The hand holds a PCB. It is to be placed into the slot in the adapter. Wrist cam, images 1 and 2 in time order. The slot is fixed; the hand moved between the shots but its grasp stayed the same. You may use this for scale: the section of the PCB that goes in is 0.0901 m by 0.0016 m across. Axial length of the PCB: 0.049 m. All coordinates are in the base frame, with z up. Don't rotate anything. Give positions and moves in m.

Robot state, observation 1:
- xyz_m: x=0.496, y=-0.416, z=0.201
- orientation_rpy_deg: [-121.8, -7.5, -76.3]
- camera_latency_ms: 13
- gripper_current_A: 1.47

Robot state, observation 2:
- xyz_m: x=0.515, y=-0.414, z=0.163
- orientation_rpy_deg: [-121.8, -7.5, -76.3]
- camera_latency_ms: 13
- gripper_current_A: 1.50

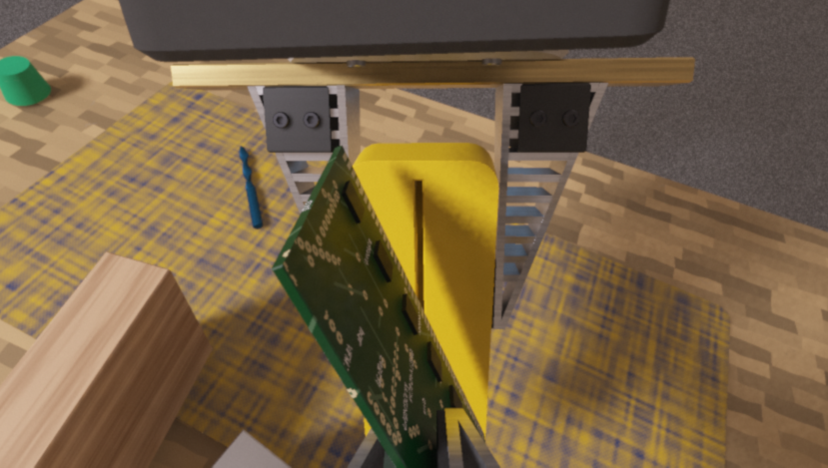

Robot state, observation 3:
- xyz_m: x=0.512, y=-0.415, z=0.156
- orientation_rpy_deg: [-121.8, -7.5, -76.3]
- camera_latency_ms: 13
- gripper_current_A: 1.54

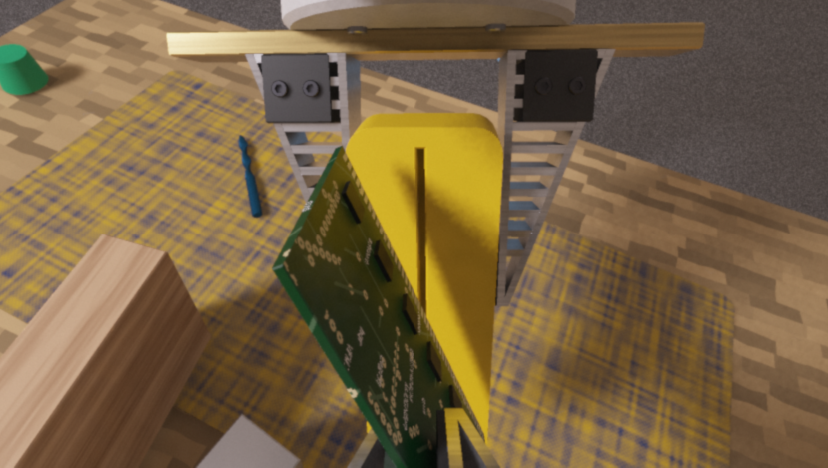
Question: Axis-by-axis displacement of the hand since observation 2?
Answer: x=-0.003, y=-0.001, z=-0.007
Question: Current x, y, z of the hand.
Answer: x=0.512, y=-0.415, z=0.156
